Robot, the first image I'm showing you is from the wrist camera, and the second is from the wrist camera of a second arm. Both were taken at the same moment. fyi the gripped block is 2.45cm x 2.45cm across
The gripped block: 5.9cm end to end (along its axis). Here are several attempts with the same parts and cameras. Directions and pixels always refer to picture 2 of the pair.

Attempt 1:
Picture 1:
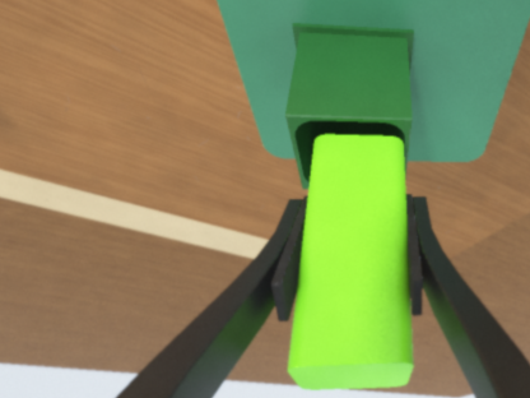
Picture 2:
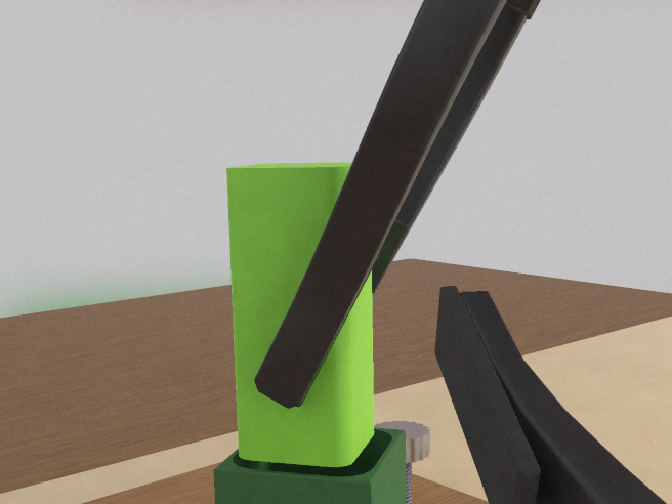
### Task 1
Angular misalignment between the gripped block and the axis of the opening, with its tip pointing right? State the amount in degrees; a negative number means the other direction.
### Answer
0

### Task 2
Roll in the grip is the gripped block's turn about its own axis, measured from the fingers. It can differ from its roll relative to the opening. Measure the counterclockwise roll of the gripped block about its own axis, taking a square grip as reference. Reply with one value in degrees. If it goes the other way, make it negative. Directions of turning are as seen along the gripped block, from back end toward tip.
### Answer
-3

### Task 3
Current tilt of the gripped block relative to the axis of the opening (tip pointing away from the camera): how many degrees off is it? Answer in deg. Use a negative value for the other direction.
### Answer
0

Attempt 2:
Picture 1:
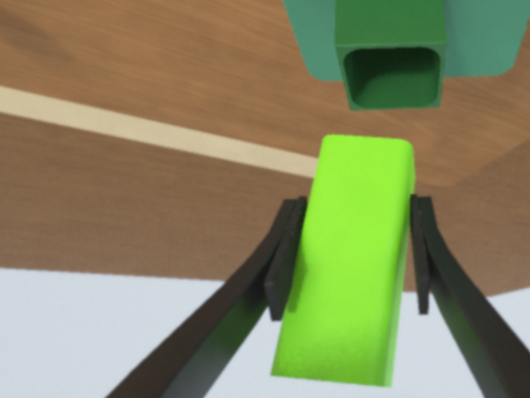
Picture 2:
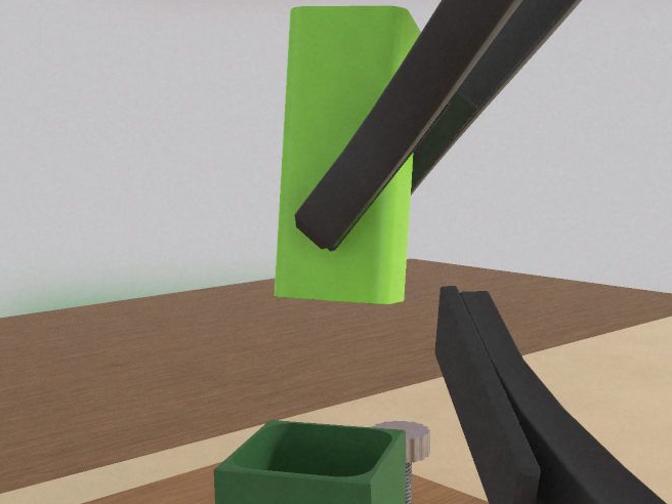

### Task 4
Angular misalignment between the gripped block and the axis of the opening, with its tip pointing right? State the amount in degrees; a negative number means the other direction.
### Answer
-4

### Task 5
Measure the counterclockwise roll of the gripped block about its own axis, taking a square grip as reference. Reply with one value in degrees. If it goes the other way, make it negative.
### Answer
+5

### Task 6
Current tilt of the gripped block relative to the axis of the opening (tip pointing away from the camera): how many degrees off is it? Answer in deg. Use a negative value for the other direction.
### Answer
-8

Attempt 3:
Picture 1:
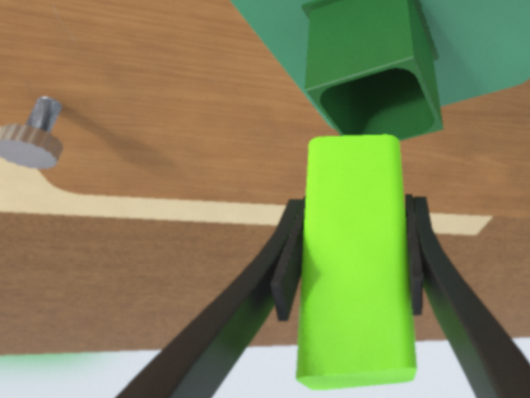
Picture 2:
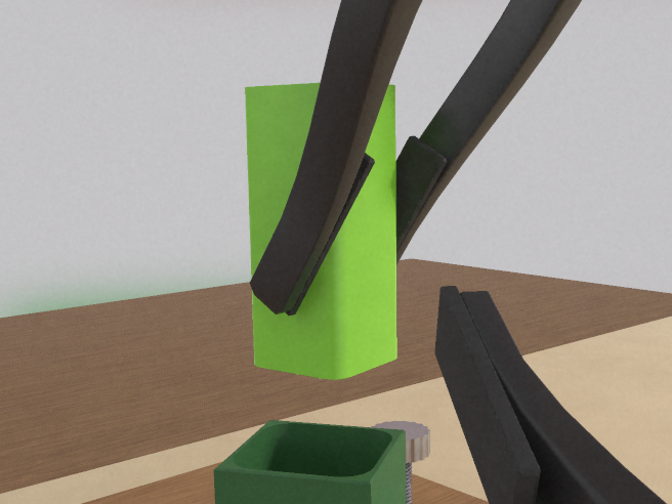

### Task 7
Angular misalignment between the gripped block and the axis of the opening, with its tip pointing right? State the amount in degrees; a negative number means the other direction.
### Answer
0

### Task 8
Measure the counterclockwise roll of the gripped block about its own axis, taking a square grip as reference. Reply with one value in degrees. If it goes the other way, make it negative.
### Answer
0

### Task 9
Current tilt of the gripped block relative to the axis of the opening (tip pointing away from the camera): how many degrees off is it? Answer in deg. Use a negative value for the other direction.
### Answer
0

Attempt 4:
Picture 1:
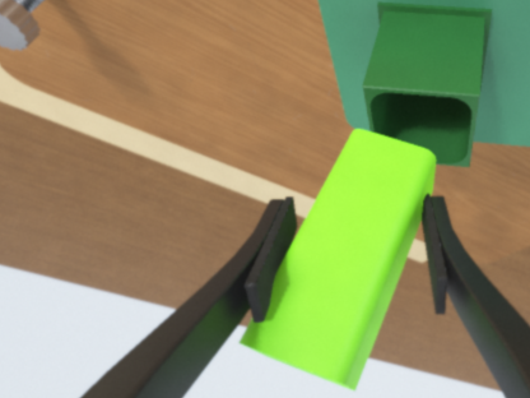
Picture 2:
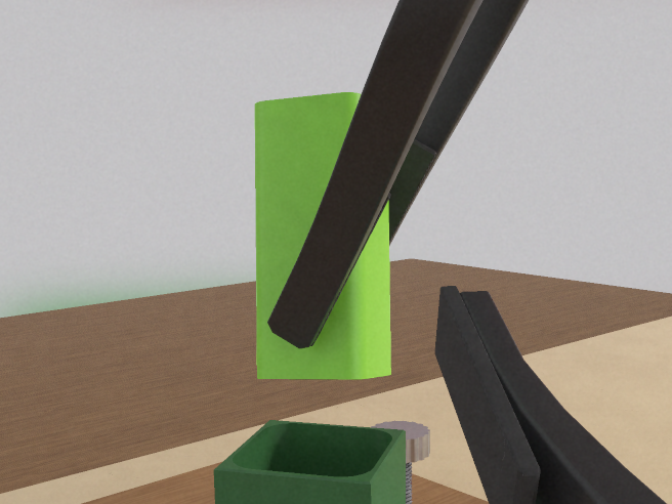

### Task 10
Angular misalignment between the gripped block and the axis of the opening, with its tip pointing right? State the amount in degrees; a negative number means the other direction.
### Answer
-1

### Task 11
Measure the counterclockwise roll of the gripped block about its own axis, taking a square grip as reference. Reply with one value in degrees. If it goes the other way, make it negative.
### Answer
+2

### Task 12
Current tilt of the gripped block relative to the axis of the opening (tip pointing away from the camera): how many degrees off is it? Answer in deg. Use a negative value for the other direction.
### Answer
-13
